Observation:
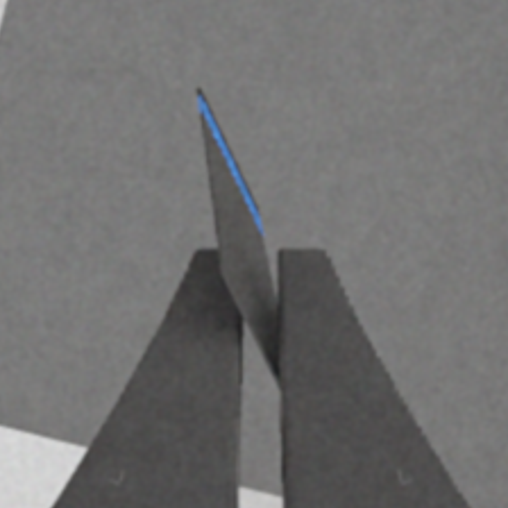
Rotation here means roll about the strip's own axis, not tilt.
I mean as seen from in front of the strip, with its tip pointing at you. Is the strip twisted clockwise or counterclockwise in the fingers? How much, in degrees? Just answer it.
24° clockwise
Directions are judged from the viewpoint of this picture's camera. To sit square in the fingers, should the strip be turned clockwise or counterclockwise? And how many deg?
24° clockwise
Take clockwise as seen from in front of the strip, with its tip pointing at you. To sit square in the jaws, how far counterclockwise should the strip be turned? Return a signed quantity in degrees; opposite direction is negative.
24
